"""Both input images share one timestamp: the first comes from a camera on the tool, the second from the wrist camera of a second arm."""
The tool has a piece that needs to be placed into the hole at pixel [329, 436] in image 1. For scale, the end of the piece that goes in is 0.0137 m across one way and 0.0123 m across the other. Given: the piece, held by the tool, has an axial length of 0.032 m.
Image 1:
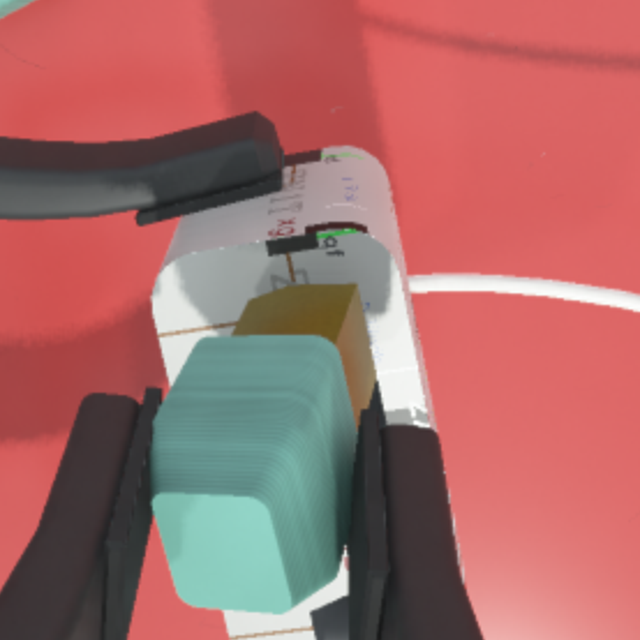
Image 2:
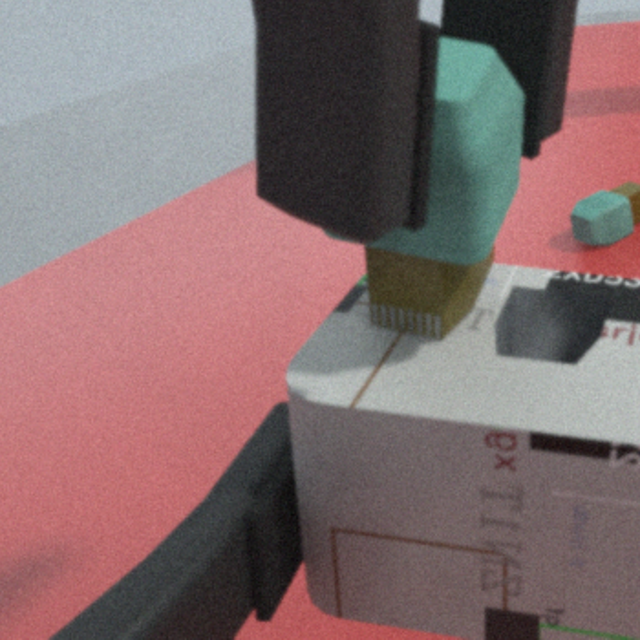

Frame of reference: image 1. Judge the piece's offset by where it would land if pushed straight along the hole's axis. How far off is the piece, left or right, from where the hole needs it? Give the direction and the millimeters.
2.7 mm left
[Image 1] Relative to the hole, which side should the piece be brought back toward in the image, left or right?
Right
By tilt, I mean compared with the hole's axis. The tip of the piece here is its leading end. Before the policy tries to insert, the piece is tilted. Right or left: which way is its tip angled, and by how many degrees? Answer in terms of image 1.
Right, 12 degrees
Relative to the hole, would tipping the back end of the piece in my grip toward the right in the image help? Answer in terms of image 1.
Yes
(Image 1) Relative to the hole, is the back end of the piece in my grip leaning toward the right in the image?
No
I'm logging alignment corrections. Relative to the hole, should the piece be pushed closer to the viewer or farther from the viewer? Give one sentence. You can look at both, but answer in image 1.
It should be pushed farther from the viewer.
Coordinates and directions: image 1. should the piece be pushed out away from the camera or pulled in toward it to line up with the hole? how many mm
pushed out away from the camera, 15.1 mm
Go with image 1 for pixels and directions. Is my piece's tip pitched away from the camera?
No.
